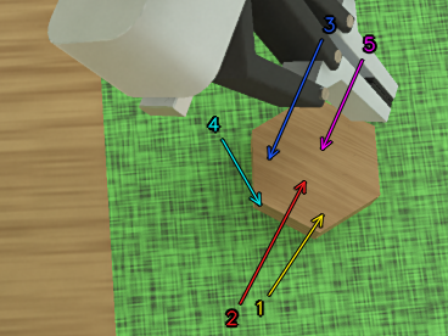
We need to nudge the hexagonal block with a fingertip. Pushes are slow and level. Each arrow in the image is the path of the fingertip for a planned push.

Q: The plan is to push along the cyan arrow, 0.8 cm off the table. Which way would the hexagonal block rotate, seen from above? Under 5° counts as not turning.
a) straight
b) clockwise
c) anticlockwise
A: c
